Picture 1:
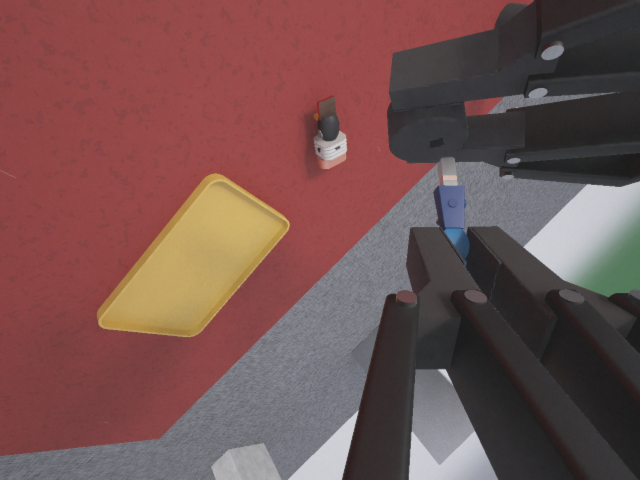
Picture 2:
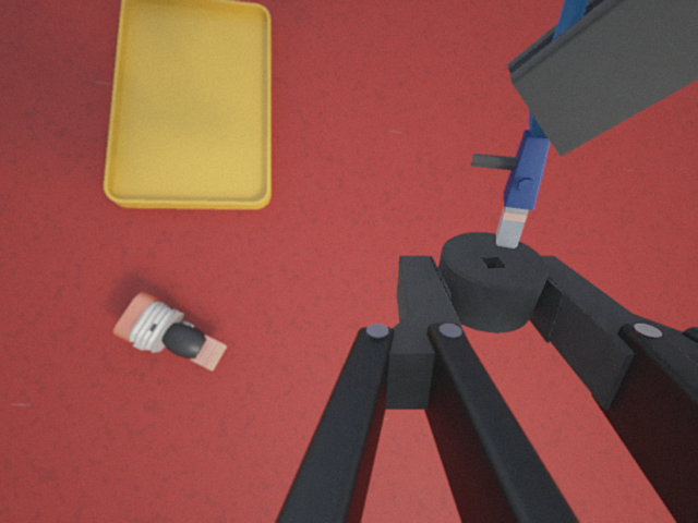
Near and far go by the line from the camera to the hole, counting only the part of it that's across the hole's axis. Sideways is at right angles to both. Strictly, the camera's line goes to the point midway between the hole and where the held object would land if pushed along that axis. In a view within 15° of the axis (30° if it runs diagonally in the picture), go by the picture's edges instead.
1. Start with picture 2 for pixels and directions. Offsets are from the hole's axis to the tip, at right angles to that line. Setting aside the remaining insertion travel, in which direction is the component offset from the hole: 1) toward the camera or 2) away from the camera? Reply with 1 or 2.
1

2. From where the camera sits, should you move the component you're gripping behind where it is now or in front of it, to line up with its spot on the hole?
Behind

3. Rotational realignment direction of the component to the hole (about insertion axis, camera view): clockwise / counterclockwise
counterclockwise

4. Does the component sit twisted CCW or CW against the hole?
It sits twisted 25° CW.

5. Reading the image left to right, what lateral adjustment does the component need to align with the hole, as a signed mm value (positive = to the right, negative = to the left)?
-1 mm
